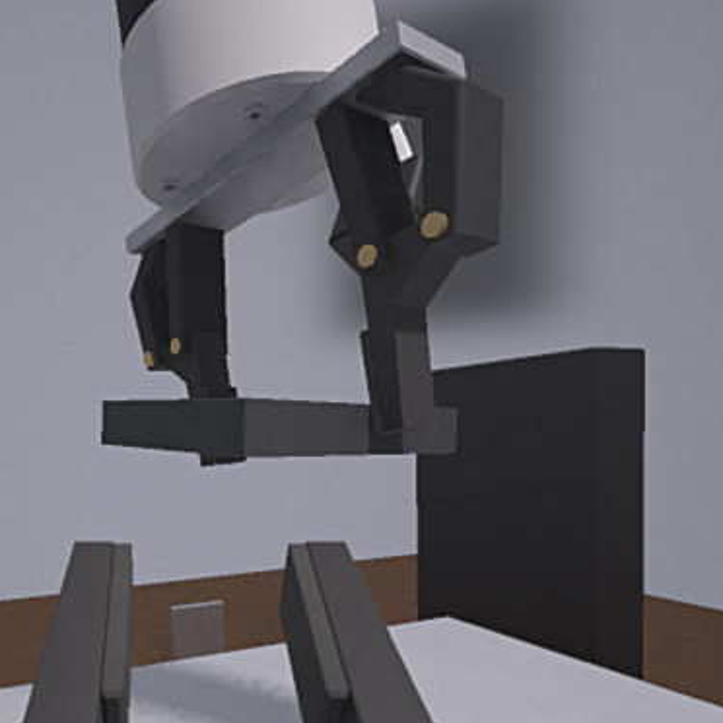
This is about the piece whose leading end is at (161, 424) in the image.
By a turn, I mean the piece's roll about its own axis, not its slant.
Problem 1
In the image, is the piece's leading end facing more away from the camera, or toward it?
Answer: toward
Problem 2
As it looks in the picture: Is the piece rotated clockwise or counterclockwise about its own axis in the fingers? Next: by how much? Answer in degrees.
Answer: 11° clockwise
